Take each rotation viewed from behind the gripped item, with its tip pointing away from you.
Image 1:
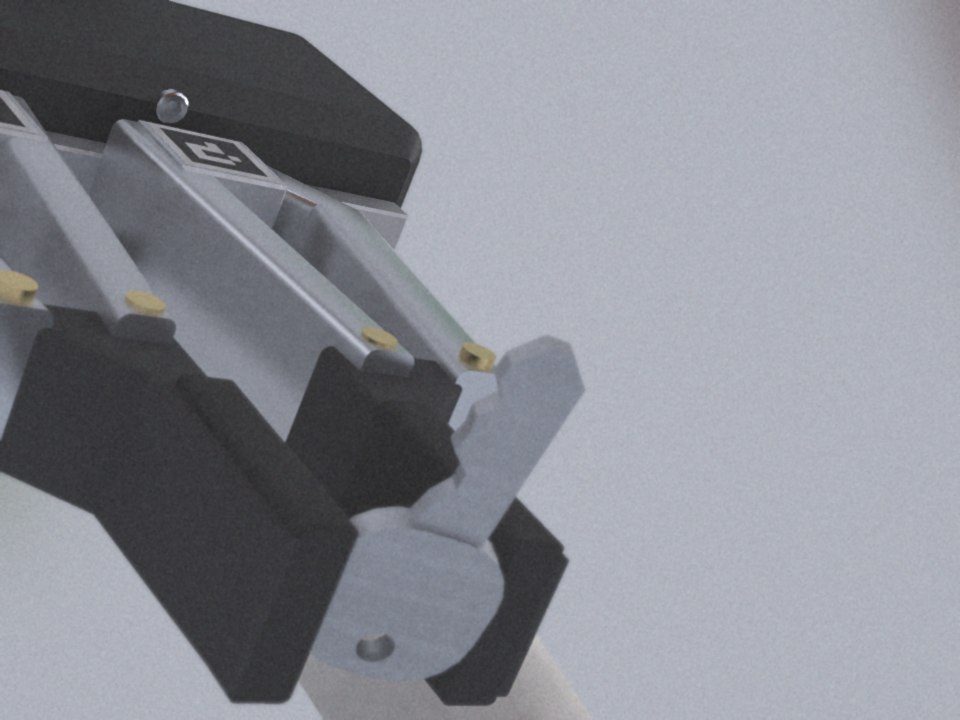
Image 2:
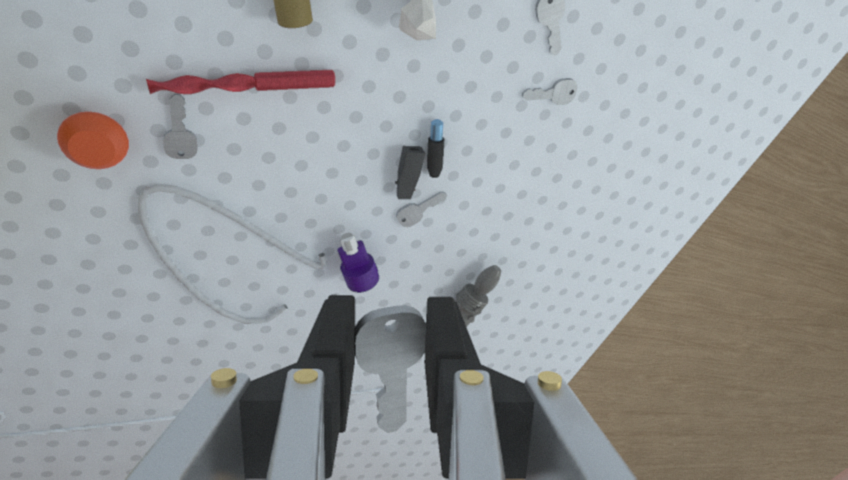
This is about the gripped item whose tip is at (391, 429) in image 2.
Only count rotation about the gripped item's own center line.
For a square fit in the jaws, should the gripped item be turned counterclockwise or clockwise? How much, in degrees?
Clockwise, 15.6°
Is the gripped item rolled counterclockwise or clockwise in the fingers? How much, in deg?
Counterclockwise, 15.6°
